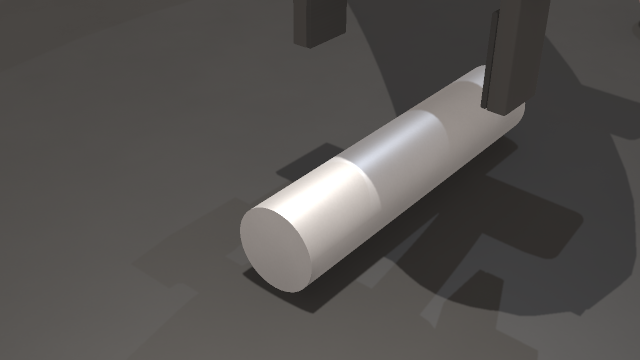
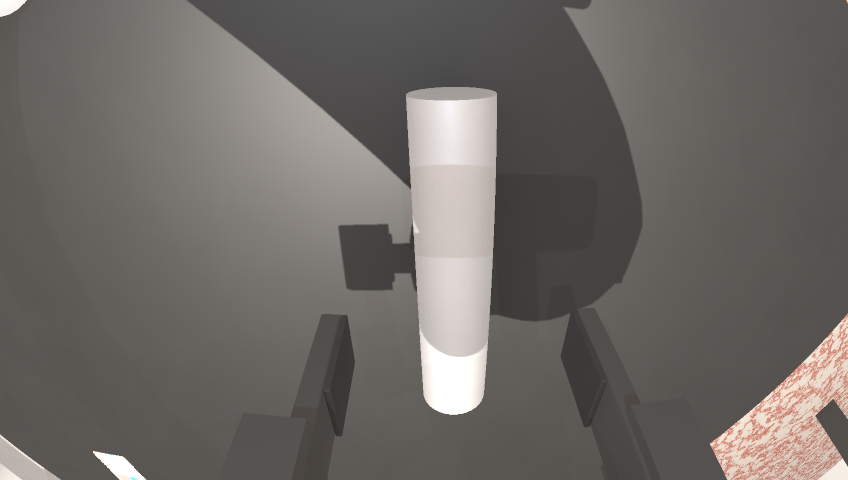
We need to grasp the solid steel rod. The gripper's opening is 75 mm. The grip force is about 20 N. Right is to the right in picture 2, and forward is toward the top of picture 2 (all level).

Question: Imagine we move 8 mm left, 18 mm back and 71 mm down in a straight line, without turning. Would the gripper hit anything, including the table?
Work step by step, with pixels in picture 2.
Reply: Path of the gripper's tip: (460, 338) to (432, 271)
Height above the table: 57 mm to -13 mm
After 60 mm, a finger hits the table at (520, 259).
Answer: Yes
